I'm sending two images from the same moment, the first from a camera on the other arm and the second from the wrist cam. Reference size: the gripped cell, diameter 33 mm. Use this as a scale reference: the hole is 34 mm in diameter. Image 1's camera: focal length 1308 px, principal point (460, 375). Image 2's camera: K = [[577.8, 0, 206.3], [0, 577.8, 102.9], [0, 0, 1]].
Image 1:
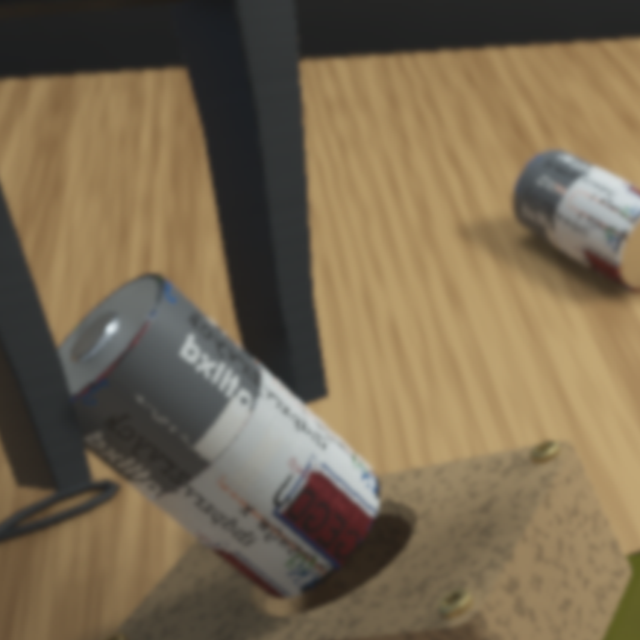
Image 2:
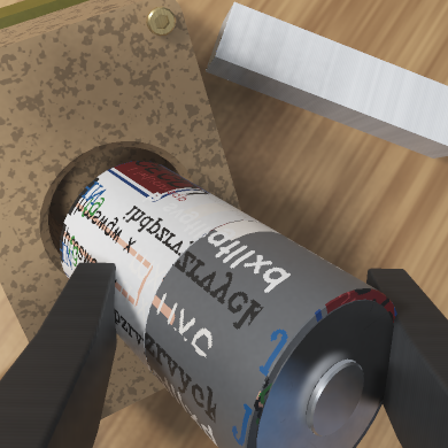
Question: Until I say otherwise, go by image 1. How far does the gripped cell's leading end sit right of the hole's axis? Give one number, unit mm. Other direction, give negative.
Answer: 0.0
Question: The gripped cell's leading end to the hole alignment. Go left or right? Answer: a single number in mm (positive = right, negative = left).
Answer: 0.0
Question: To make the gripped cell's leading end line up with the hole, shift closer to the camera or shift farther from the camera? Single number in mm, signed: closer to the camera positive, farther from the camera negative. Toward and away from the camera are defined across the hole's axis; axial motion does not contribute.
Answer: 0.0
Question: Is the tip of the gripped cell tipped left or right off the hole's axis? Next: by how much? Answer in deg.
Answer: right, 16.6 deg
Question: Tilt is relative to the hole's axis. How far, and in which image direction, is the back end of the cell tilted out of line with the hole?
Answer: 16.6° to the left
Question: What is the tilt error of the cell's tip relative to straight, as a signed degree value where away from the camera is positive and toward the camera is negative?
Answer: +8.0°
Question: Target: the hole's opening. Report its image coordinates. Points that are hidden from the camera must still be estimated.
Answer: (333, 556)
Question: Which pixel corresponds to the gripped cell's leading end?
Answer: (318, 530)
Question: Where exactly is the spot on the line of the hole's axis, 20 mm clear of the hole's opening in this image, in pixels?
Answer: (288, 476)
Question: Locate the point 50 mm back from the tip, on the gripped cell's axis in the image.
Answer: (141, 377)
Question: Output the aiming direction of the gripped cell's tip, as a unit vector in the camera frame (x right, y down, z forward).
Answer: [0.60, 0.63, 0.49]
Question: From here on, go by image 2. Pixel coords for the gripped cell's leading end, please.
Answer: (127, 229)
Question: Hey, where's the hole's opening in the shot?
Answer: (122, 217)
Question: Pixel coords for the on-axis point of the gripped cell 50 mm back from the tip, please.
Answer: (280, 352)
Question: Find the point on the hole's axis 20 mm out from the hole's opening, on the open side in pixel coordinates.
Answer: (140, 258)
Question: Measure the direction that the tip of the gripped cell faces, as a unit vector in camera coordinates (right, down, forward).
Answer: [-0.60, -0.23, 0.77]
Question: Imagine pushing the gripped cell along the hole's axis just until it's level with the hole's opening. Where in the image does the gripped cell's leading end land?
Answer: (122, 217)
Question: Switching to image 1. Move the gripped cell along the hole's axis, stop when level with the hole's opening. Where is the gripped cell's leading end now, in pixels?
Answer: (333, 555)
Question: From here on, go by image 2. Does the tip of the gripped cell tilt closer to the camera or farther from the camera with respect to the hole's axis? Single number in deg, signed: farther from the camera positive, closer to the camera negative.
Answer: -7.6
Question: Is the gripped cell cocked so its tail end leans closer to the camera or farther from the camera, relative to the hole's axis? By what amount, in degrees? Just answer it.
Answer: farther, 7.6 deg
